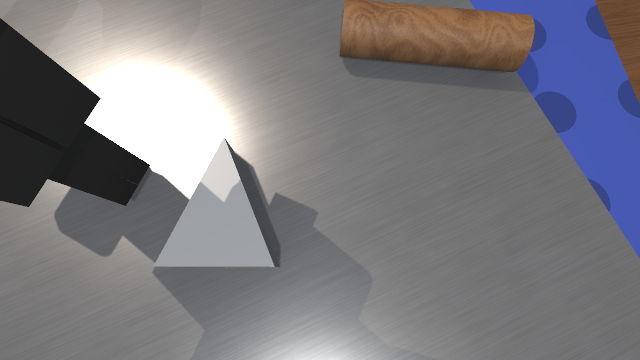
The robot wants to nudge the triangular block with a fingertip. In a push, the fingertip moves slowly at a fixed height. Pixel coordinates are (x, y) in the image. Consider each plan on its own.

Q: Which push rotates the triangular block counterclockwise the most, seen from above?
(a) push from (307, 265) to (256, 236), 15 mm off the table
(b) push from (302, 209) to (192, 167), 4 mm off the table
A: (b)
